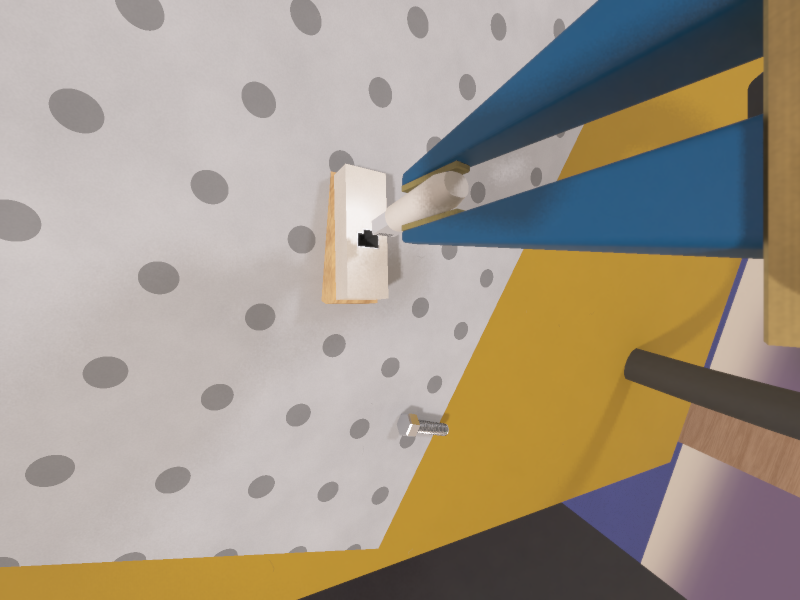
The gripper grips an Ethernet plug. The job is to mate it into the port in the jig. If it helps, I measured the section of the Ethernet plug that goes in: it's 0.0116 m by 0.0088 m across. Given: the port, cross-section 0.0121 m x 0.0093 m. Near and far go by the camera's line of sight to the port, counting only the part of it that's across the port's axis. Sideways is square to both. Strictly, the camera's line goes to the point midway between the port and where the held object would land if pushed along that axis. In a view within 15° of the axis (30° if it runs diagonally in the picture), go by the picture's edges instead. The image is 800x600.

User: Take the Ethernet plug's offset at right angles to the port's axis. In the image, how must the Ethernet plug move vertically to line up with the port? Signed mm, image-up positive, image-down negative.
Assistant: -2.1 mm
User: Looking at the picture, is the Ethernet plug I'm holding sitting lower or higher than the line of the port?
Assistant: higher
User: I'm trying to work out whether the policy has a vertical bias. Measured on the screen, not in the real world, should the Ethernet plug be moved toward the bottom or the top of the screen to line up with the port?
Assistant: Bottom
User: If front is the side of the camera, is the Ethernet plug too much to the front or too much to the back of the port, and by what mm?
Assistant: Too much to the front, 2.4 mm.
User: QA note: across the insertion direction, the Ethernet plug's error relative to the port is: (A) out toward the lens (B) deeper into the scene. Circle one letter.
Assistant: A
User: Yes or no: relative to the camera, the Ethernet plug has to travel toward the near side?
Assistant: No
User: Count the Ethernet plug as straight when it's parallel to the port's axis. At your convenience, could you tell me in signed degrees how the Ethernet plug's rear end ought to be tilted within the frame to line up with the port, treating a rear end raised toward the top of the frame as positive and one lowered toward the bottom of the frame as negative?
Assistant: -3°
